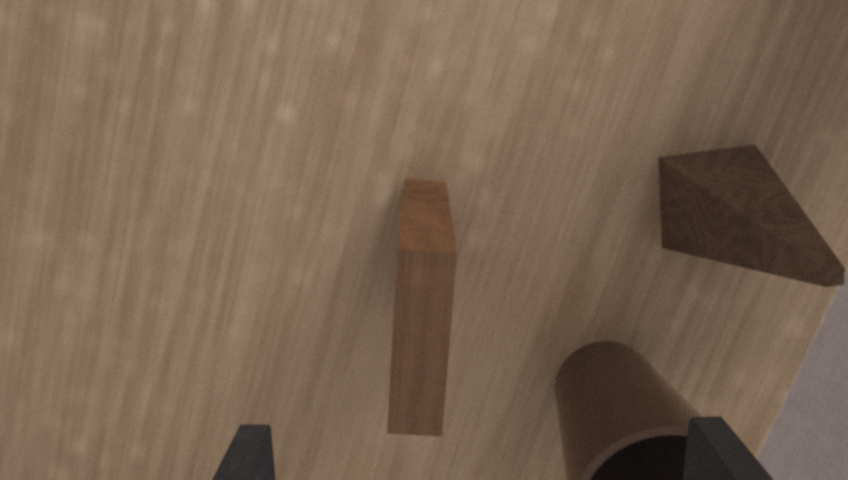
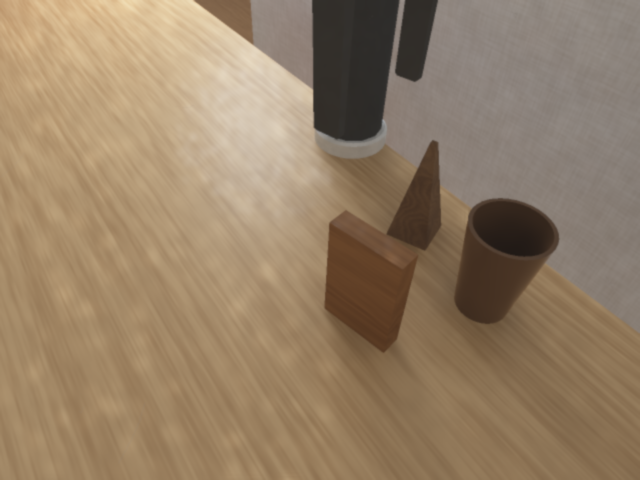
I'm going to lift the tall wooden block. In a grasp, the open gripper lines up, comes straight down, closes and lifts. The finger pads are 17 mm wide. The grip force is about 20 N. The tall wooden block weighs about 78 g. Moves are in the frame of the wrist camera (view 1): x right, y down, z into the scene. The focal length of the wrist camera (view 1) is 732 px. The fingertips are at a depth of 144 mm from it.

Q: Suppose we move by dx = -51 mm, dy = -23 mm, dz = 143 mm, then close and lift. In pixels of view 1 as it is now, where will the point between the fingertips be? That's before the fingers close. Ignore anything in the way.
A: [322, 289]

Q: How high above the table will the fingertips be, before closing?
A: 55 mm

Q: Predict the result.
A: A finger hits the tall wooden block on the way in.
